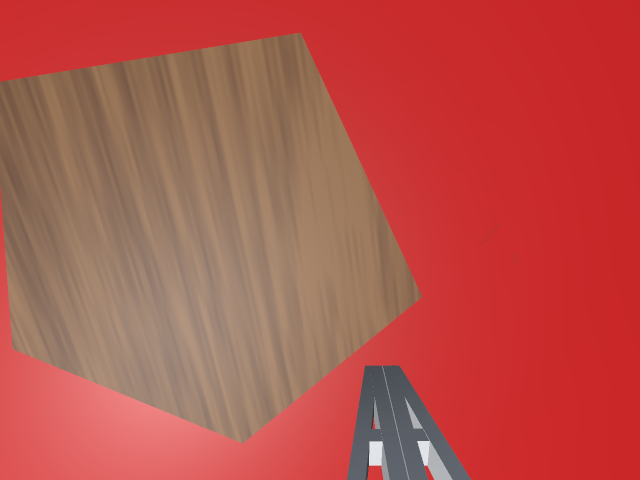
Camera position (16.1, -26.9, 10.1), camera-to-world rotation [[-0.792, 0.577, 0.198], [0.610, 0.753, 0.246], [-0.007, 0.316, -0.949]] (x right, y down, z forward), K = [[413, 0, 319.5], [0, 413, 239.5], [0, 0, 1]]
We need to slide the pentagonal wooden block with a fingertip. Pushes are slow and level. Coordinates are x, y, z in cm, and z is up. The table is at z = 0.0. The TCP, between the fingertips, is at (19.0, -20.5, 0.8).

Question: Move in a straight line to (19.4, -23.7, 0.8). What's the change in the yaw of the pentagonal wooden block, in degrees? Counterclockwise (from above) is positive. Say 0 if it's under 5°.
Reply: 0
